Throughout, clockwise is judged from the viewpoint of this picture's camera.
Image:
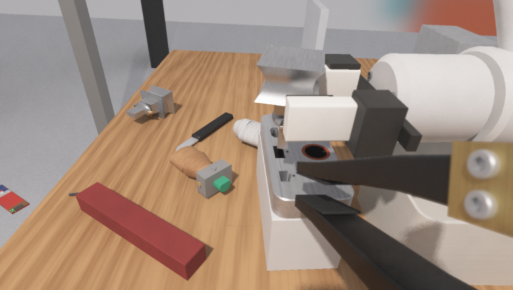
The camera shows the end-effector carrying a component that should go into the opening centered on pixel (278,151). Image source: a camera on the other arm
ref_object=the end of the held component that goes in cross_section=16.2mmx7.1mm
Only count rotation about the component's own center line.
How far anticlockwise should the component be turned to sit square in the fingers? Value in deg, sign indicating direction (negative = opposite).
15
